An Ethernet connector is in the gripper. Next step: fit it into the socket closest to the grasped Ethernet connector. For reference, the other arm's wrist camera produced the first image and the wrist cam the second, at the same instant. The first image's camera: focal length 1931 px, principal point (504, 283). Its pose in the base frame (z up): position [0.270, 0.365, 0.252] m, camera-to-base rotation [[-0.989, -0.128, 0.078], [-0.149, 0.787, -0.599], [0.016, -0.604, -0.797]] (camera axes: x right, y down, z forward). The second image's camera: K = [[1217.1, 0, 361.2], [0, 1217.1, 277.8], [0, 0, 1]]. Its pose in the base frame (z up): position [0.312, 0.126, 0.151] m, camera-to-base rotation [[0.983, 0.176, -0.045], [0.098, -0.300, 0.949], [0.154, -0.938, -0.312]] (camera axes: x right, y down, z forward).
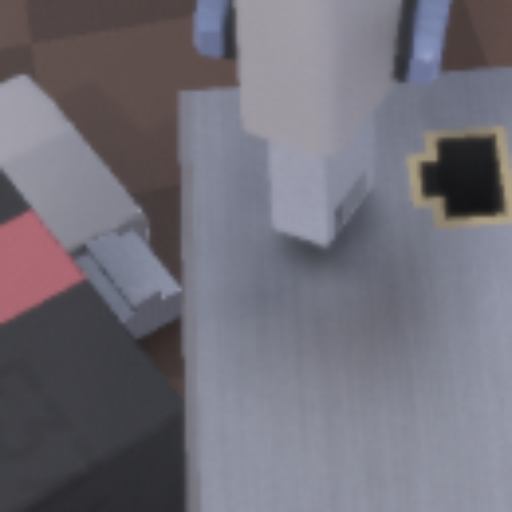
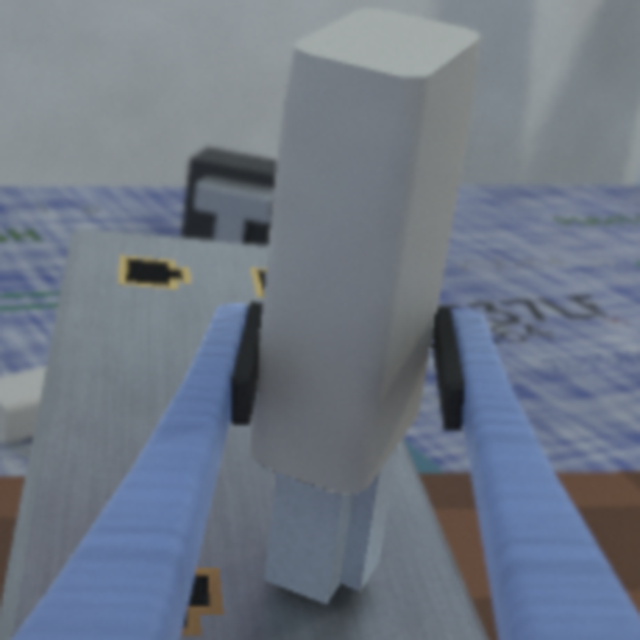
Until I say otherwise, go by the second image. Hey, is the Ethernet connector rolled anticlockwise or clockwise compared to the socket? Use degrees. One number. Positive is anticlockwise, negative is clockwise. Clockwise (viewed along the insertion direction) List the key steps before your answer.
Across its bottom, its midline runs from (279, 544) to (359, 574)
Matched to the socket, that would run from (275, 558) to (362, 558)
So it's rolled about 31° clockwise
Final answer: -31
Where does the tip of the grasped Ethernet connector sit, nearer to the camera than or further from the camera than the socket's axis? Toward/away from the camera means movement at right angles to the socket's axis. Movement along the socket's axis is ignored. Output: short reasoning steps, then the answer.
The second image: bottom at (319, 558), socket at (148, 588)
The first image: bottom at (324, 207), socket at (470, 176)
Let g be the gap along the axis, d the offset away from the second image's camera, and s the offset to the right in the second image
s ≈ 16.0 mm
In the second image it looks 4.1 mm out along the axis: 0.83 g + 0.55 d - 0.04 s = 4.1
In the first image it looks -3.5 mm out along the axis: 0.65 g - 0.76 d + 0.03 s = -3.5
Solving: g = 1.4 mm, d = 6.5 mm
Final answer: Further
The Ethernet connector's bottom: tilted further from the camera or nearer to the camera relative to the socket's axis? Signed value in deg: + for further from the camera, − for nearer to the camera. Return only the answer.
9
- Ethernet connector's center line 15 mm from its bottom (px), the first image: (322, 101)
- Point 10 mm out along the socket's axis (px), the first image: (470, 117)
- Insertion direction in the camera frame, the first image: [-0.02, 0.60, 0.80]
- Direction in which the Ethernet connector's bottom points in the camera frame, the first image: [-0.05, 0.72, 0.69]
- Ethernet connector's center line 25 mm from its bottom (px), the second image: (349, 345)
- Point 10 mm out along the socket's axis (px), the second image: (159, 495)
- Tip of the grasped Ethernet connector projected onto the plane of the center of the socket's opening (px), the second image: (317, 571)
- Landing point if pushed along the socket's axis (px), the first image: (325, 216)
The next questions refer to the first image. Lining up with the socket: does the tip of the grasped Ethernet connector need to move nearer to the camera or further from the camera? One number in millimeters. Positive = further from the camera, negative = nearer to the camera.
4.9
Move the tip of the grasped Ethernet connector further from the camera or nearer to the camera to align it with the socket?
Further
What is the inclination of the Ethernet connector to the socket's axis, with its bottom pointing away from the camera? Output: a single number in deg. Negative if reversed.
-9
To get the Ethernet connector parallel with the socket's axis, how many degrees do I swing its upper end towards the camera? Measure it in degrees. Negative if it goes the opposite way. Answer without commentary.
9
